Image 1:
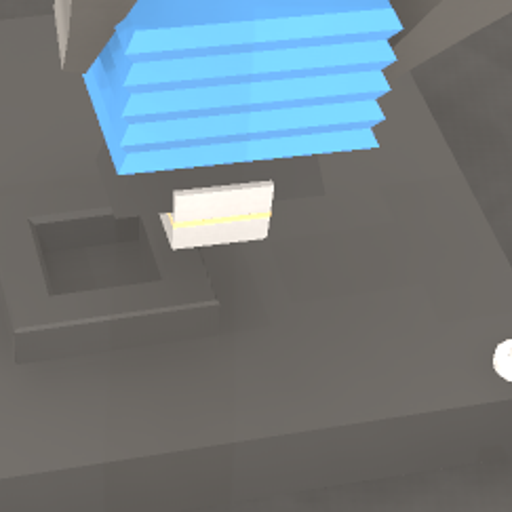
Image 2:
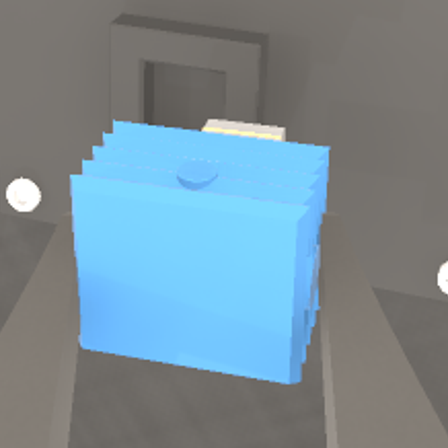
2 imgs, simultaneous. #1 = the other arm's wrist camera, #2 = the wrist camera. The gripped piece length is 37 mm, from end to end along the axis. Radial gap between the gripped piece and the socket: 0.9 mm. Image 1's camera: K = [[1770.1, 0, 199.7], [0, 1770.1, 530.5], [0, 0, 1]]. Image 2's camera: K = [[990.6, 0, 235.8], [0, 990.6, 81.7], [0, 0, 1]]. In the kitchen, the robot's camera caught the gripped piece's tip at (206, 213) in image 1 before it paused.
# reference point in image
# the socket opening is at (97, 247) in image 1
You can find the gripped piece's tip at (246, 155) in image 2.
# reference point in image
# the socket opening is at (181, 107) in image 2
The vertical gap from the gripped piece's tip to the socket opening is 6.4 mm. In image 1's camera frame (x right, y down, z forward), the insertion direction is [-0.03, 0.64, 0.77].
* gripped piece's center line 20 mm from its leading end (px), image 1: (220, 82)
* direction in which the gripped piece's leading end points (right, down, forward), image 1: [-0.08, 0.63, 0.77]
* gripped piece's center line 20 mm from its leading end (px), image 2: (216, 219)
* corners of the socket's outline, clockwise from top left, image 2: (142, 62), (222, 75), (219, 151), (141, 137)
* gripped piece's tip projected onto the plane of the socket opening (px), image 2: (256, 139)
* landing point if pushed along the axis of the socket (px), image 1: (204, 252)

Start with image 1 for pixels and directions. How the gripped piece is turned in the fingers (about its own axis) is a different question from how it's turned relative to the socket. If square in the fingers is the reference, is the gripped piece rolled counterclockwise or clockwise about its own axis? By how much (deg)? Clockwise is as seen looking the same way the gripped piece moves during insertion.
clockwise, 1°

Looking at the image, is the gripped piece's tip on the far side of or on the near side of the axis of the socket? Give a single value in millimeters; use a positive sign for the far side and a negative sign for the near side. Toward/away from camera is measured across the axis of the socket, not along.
-1

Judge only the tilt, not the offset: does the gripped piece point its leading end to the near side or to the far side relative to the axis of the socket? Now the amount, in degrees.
far side, 1°

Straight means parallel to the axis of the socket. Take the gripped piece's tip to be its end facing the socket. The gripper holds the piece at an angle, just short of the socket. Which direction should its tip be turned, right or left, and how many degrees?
Right, 3 degrees

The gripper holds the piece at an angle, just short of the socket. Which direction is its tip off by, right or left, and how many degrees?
Left, 3 degrees
